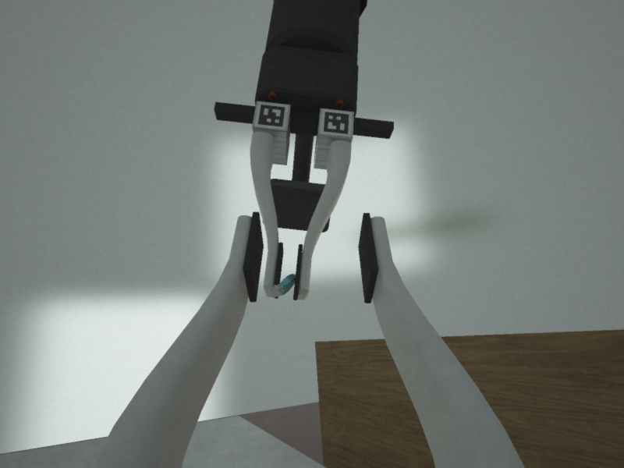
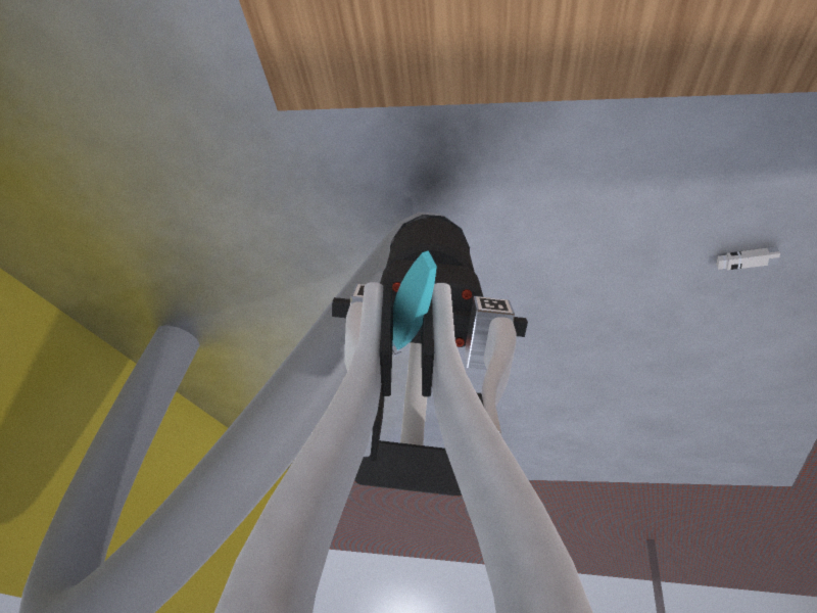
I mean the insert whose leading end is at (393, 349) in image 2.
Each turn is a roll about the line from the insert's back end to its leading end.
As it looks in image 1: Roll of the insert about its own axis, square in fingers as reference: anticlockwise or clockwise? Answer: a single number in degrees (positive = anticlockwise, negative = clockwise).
-26

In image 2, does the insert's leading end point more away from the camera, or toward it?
away
